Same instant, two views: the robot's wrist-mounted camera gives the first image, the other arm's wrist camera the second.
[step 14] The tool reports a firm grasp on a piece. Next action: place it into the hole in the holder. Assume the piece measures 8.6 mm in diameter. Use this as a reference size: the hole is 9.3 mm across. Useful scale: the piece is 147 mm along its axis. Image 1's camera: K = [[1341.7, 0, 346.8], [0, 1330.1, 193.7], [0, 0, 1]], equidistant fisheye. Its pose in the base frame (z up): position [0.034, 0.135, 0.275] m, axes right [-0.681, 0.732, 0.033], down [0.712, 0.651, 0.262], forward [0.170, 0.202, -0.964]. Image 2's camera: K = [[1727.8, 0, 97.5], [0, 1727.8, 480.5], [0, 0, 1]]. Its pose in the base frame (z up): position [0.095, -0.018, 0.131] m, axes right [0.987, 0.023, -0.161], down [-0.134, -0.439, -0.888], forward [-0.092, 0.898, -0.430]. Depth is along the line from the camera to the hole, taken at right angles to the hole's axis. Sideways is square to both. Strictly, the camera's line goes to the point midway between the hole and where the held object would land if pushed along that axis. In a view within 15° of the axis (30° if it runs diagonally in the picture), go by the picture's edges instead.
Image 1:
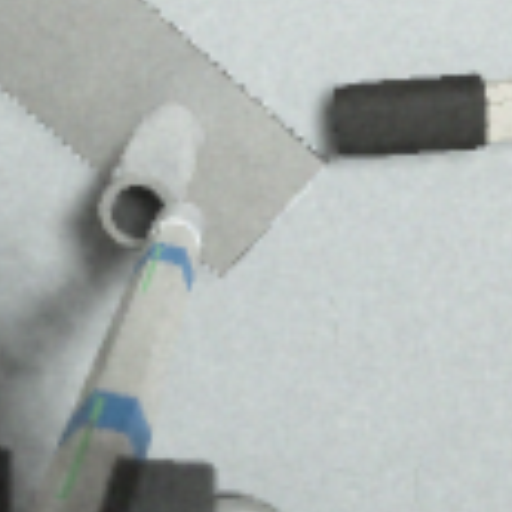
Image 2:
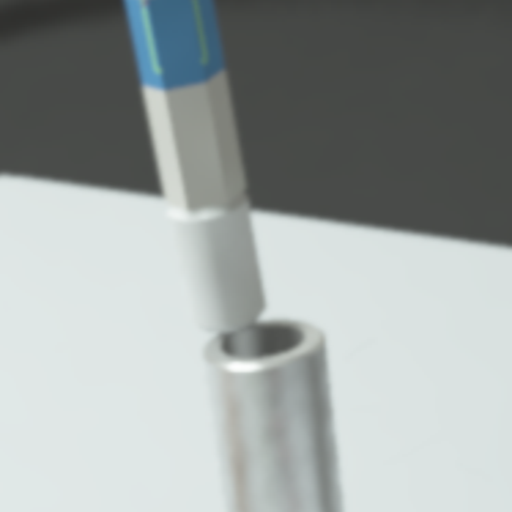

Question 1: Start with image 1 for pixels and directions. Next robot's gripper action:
Tilt the piece's back end 3° to the far side, pivoting on its leading end. Shift the piece 7.6 mm left. Then guide it straight in.
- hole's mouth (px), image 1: (137, 212)
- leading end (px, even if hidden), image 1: (181, 225)
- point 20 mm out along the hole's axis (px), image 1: (122, 248)
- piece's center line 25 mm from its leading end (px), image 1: (167, 264)
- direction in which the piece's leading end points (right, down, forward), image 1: [-0.04, -0.21, 0.98]
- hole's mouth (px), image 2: (262, 341)
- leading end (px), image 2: (229, 320)
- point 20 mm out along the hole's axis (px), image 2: (239, 161)
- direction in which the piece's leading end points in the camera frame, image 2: [0.21, 0.87, 0.46]
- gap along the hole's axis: 0.3 mm
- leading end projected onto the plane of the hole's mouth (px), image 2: (230, 323)
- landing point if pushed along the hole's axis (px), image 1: (181, 224)
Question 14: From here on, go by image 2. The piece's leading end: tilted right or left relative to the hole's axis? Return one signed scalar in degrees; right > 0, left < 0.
3
